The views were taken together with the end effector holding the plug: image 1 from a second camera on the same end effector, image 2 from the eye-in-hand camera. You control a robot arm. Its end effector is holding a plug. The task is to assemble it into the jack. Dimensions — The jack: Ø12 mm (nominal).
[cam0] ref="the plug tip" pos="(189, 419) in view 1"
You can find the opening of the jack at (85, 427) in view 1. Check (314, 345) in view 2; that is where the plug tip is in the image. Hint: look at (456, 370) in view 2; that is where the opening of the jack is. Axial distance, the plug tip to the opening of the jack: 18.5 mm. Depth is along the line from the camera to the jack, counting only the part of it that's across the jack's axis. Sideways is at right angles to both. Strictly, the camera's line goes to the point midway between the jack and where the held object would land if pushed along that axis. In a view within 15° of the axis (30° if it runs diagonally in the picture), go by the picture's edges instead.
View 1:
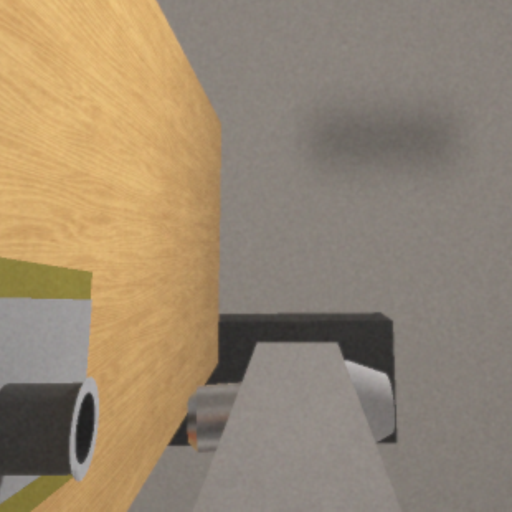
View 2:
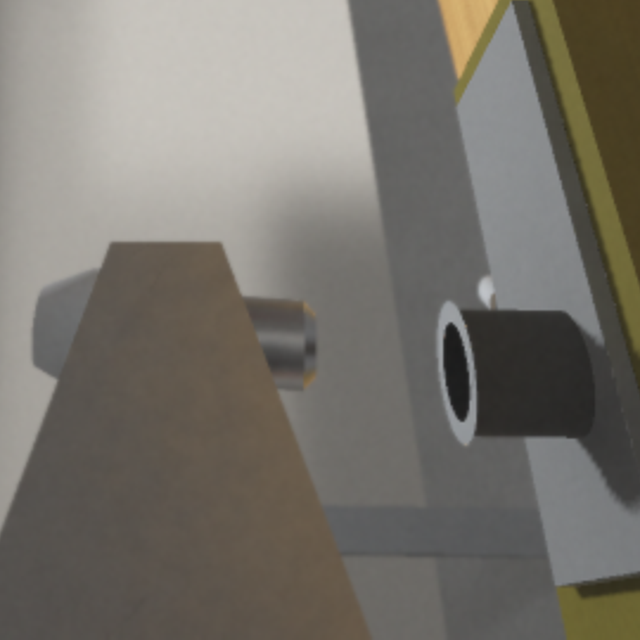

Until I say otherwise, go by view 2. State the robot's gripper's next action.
Tilt the plug's back end 3° down in the image and 4° toward the camera, pivoting on its leading end. Shift the plug 3 mm down in the image and 1 mm toward the camera. Then push it straight in.
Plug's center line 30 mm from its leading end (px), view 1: (346, 406)
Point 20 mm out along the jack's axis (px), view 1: (194, 426)
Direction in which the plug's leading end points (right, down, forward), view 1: [-0.99, 0.04, -0.10]
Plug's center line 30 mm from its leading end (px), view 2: (98, 329)
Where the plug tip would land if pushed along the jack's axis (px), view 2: (450, 347)
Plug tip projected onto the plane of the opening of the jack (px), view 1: (90, 420)
